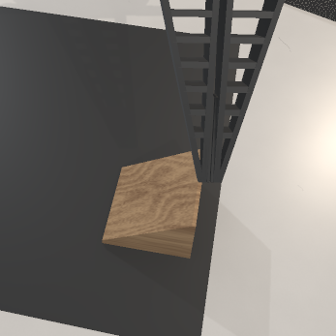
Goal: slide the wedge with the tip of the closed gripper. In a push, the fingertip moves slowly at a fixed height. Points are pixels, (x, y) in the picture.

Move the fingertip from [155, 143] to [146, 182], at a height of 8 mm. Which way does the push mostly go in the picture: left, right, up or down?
down

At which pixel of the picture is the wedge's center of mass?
[166, 202]

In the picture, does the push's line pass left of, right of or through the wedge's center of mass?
Left of it

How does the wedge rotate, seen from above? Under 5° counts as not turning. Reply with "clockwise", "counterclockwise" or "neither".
counterclockwise
